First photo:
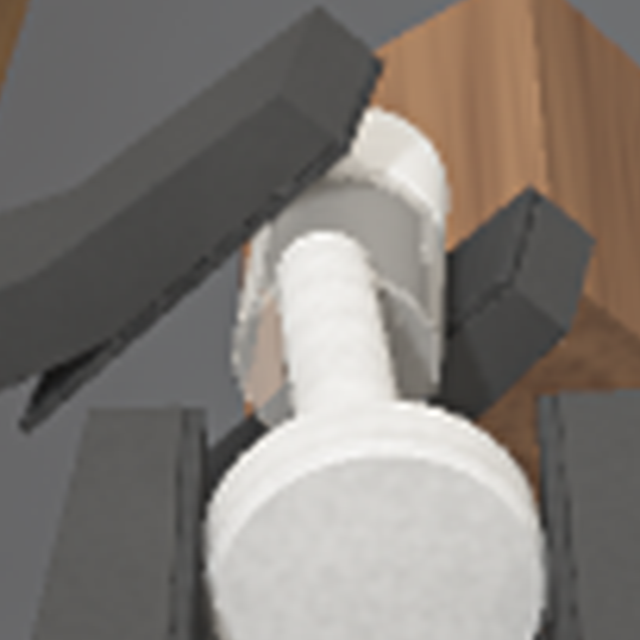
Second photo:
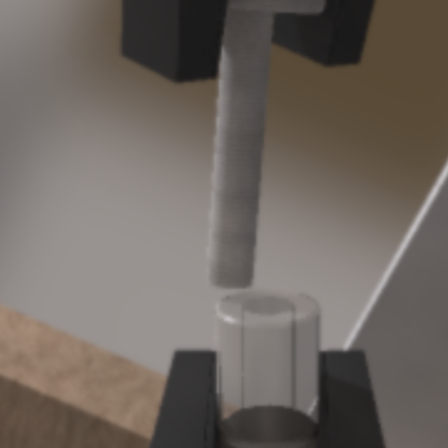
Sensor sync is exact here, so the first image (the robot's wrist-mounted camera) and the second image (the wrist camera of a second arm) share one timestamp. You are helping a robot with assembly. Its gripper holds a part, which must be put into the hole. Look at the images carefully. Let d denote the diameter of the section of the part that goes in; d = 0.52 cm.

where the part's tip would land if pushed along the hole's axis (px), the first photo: (325, 267)
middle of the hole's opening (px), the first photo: (336, 363)
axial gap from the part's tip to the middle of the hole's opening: 1 mm
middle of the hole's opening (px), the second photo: (267, 305)
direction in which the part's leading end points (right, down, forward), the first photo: [-0.11, -0.43, 0.90]
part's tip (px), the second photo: (229, 283)
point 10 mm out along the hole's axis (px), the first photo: (327, 449)
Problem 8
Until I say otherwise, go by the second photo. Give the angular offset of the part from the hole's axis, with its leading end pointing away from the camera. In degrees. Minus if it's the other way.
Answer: -5
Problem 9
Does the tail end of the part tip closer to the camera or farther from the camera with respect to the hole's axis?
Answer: farther
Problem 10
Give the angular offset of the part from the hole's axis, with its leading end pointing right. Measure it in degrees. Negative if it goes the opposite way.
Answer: -5
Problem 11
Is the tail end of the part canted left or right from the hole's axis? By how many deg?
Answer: right, 5 deg
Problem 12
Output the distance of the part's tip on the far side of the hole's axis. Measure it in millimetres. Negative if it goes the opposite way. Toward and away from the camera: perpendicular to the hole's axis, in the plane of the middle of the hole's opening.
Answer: 4
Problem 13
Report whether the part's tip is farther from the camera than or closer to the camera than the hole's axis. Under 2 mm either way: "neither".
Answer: farther
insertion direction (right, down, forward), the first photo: [0.02, -0.44, 0.90]
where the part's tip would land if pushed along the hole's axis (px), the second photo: (229, 293)
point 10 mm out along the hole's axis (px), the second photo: (267, 216)
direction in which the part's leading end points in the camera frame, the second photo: [-0.08, 0.96, 0.28]
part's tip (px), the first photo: (324, 276)
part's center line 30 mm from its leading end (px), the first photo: (370, 548)
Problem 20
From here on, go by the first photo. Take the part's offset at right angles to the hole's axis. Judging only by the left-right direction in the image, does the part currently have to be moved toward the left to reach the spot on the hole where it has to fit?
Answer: No
